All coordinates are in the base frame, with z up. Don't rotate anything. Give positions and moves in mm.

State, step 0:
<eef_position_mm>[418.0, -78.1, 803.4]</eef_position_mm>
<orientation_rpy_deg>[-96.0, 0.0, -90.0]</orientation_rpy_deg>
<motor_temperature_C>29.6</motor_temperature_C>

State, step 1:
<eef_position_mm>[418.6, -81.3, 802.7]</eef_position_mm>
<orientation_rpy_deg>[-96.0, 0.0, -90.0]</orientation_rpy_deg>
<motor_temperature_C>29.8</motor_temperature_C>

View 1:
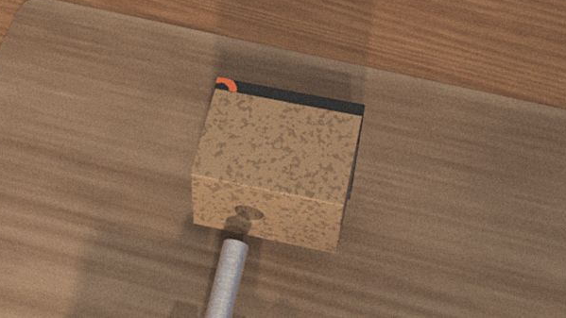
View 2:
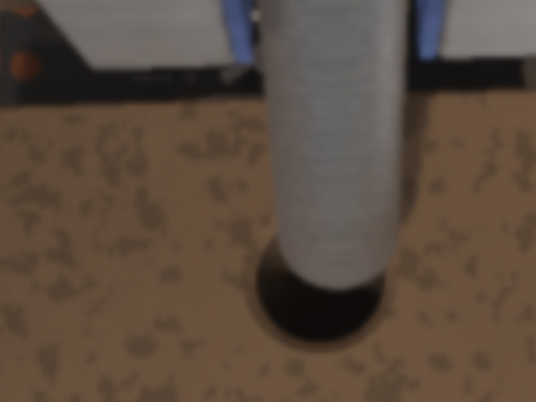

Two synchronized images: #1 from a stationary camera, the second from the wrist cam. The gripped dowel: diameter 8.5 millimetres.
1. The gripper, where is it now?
[418.6, -81.3, 802.7]
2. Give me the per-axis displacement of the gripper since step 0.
[0.6, -3.2, -0.7]
